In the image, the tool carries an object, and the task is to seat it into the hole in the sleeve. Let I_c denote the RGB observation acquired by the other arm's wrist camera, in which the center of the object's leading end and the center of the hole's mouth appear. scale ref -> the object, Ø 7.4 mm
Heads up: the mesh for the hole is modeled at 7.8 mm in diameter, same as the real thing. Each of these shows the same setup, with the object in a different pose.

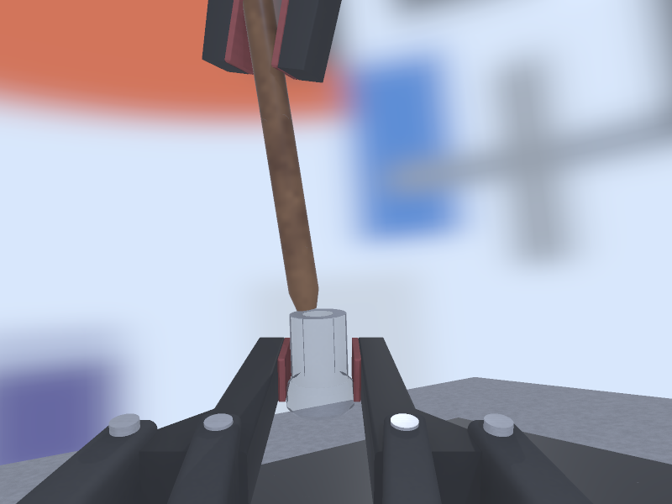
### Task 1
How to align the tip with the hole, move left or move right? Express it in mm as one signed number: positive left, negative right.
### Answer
-3
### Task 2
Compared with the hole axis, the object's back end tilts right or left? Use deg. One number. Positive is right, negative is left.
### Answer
-7

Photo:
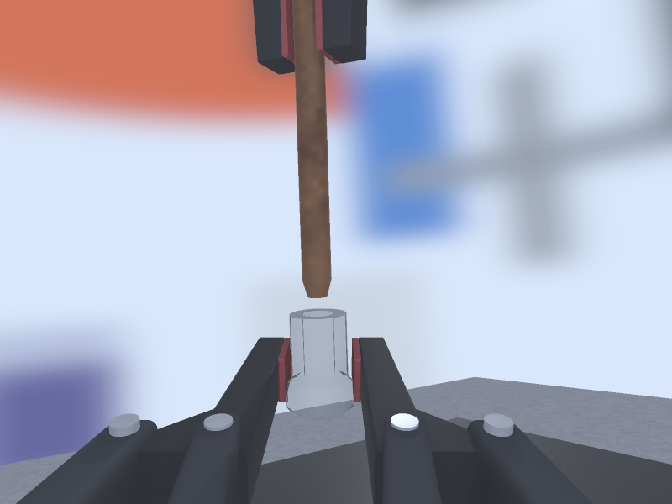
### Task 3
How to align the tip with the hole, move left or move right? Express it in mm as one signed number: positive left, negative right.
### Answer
0
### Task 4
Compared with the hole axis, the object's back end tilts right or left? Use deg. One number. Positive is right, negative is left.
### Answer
0

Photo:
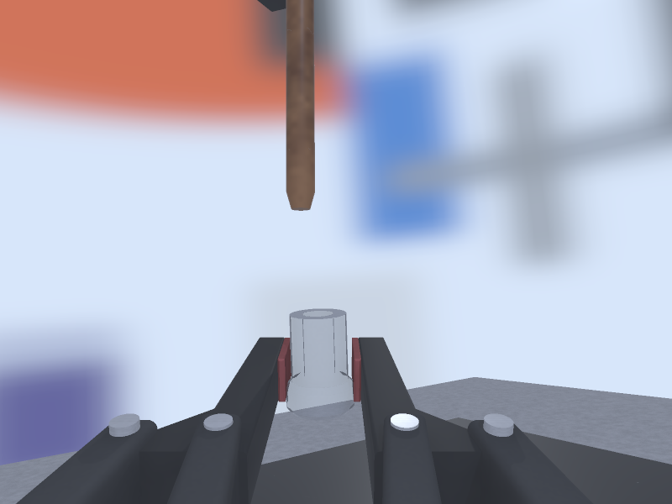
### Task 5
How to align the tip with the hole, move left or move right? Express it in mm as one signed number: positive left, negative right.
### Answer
-3
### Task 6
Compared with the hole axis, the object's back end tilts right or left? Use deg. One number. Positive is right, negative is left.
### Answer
2

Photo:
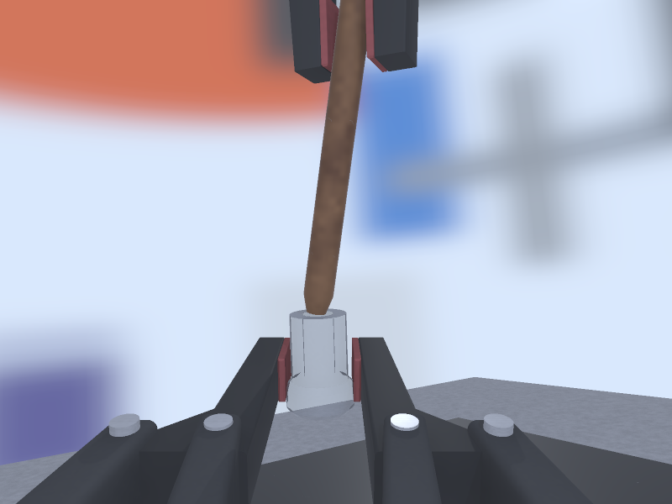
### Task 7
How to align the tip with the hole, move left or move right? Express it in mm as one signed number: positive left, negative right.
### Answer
0
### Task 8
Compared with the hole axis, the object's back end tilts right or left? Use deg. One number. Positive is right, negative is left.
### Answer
9

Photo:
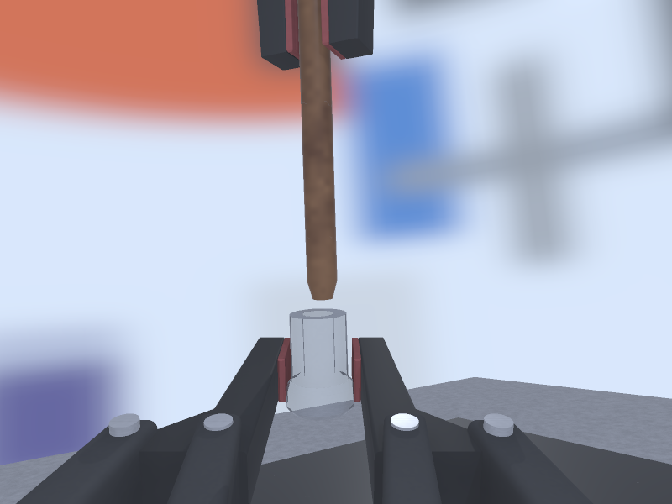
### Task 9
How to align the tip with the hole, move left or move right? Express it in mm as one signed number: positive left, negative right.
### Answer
1
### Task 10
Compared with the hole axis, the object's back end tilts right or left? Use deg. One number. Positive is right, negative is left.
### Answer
0

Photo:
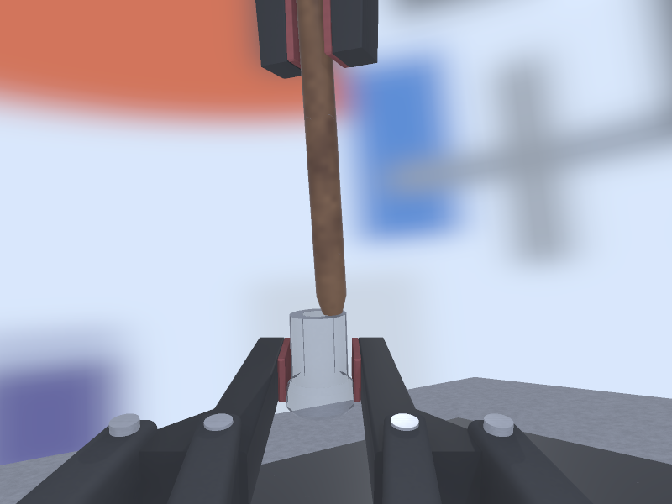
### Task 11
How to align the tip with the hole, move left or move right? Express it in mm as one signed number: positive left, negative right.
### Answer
4
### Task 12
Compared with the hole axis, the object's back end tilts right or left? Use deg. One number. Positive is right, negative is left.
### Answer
-2
